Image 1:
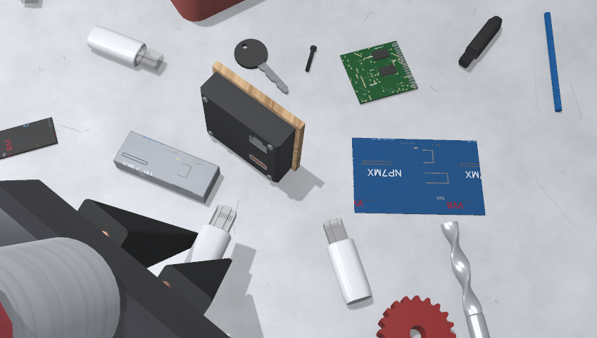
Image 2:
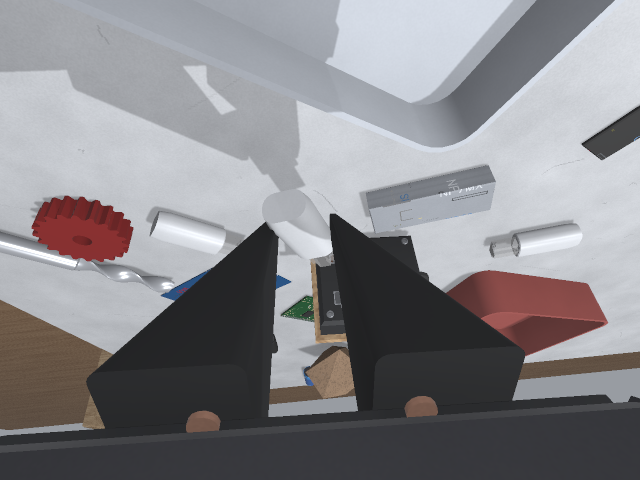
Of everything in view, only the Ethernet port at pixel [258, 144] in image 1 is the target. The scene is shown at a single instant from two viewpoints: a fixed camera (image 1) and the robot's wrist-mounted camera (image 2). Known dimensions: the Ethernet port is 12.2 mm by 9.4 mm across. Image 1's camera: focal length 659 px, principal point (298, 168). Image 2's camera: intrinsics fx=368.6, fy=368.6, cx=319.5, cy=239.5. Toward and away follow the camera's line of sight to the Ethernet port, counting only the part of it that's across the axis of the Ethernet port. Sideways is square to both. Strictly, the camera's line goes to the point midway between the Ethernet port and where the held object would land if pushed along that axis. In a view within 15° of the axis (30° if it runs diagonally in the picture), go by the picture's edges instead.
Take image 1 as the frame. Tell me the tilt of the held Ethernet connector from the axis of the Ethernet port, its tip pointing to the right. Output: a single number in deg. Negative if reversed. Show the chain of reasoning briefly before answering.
Tip at (227, 210)
30 mm back along its center line: (206, 254)
If it were straight, that would be at (192, 249)
The difference has a component of 12.8 px to the right
At about 1.8 px/mm, that's 12.8 / 1.8 = 7.1 mm
Its tail end leans asin(7.1 / 30) = 14° that way, so its tip points to the left
Answer: -14
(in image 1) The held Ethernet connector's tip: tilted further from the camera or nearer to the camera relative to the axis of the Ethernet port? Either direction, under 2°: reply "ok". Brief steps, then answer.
If it were straight, the held Ethernet connector would be seen about 76° from end-on
It's seen about 62° from end-on
Its tail end leans 76 - 62 = 14° nearer to the camera, so its tip points further from the camera
Answer: Further
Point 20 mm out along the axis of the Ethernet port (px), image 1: (236, 168)
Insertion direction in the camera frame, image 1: [0.61, -0.71, 0.35]
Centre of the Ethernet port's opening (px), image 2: (345, 297)
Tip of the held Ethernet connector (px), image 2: (324, 255)
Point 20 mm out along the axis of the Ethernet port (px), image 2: (348, 280)
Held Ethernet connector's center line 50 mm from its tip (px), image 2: (285, 208)
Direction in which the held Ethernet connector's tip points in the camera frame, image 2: [0.28, 0.36, 0.89]
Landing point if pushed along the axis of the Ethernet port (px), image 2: (323, 295)
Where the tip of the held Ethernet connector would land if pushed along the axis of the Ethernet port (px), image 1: (274, 158)
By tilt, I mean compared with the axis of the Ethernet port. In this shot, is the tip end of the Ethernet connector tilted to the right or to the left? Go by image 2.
It's tilted to the right.
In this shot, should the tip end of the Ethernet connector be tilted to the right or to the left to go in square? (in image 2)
It should be tilted to the left.
